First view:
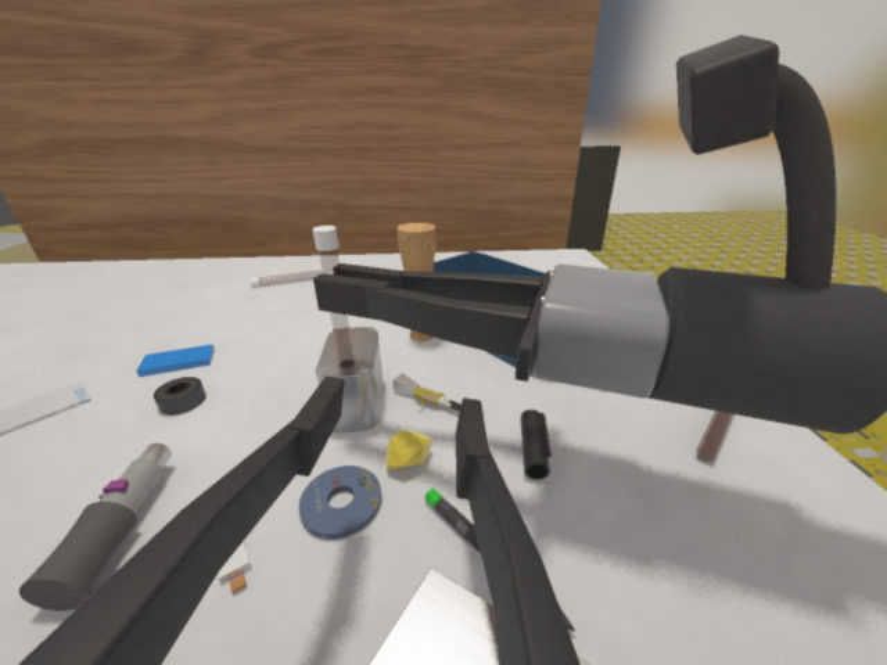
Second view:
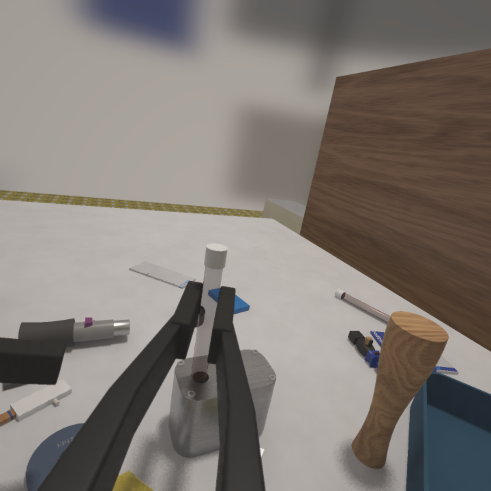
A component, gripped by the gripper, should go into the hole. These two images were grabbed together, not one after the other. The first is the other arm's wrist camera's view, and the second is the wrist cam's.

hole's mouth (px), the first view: [346, 363]
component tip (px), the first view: [346, 363]
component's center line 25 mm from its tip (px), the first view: [341, 330]
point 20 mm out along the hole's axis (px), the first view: [342, 338]
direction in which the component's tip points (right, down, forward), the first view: [0.01, 0.87, 0.49]
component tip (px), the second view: [198, 376]
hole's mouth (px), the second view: [200, 377]
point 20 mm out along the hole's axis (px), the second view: [204, 352]
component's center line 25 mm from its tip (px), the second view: [203, 344]
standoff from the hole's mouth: 1 mm
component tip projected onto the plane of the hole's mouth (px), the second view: [198, 377]
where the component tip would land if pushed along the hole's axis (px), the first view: [347, 364]
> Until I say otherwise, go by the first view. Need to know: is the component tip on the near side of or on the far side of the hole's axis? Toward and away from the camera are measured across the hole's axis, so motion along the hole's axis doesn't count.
near side
